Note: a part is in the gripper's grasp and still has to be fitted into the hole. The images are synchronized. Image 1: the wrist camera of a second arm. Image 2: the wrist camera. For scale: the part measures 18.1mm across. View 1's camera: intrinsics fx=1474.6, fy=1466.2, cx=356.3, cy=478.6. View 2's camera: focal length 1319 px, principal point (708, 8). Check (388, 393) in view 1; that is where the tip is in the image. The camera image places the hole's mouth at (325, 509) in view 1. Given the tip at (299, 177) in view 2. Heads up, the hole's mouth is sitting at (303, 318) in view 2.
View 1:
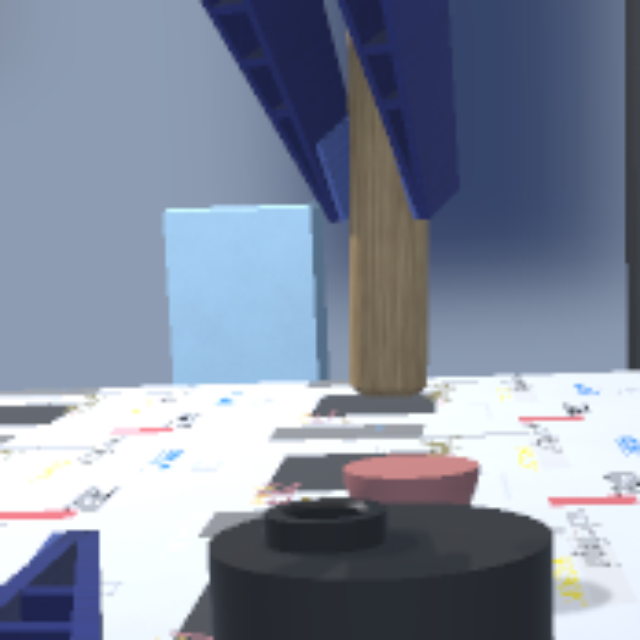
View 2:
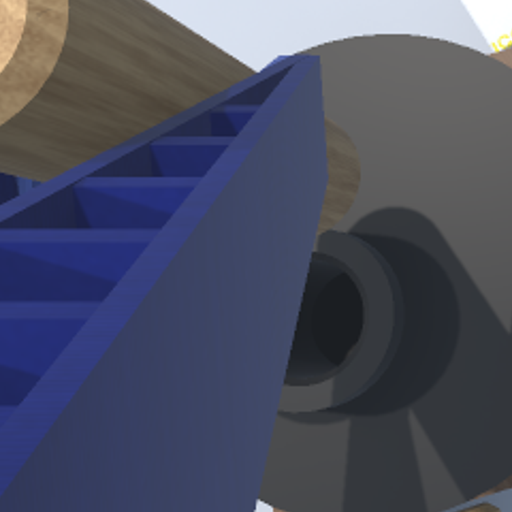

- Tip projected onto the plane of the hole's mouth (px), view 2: (346, 193)
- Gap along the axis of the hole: 25 mm
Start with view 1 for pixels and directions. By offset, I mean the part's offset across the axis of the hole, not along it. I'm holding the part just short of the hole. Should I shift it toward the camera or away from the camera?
I should shift it toward the camera.
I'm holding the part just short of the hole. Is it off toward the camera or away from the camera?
It's off away from the camera.
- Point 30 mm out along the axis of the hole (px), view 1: (319, 379)
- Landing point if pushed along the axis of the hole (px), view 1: (392, 496)
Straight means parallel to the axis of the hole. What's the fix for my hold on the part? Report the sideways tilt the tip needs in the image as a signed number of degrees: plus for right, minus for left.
2°
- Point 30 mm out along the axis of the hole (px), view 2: (237, 317)
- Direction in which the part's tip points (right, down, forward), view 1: [0.00, 0.98, 0.20]
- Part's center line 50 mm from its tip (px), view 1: (388, 175)
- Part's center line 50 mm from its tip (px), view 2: (174, 123)
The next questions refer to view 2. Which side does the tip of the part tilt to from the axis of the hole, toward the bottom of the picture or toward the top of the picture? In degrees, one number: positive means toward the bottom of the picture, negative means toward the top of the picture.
1
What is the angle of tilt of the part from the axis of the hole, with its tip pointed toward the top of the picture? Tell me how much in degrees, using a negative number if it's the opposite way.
-1
